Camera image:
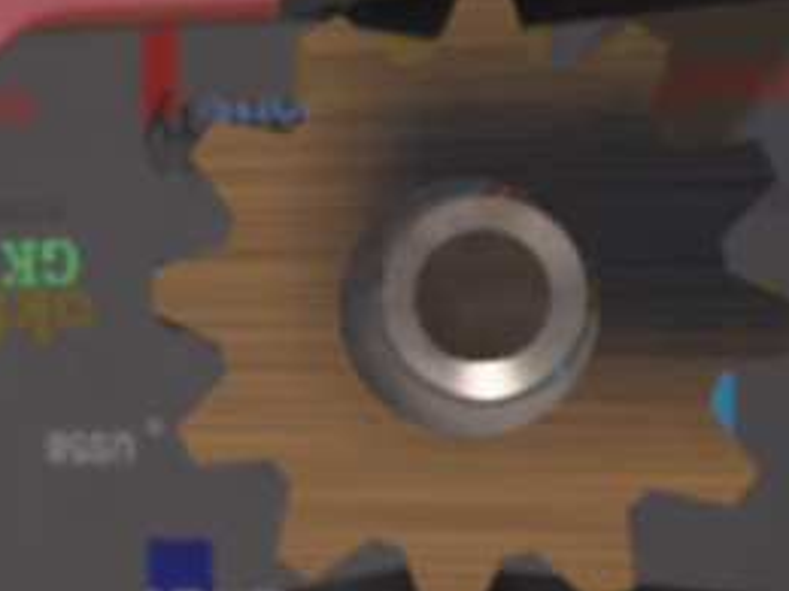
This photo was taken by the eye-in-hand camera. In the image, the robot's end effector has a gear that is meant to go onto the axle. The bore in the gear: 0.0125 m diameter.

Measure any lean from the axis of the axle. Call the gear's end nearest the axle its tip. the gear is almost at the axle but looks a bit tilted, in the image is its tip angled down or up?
its tip is angled up.
